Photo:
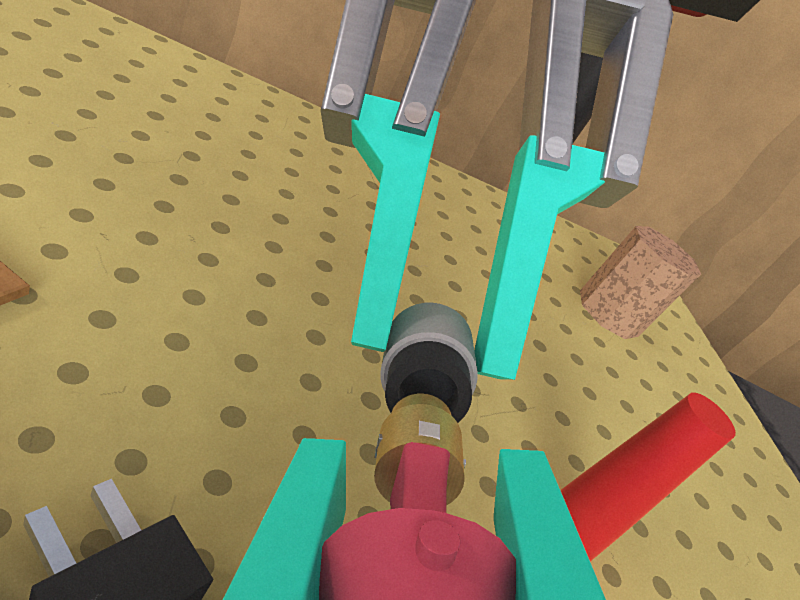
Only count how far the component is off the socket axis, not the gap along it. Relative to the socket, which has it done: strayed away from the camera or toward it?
away

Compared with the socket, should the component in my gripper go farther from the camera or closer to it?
It should go closer to the camera.

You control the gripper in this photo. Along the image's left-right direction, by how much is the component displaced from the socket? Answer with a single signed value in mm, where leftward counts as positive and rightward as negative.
+1.2 mm

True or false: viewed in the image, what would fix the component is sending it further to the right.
True

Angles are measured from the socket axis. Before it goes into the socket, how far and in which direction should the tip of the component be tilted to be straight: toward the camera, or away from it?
5° away from the camera
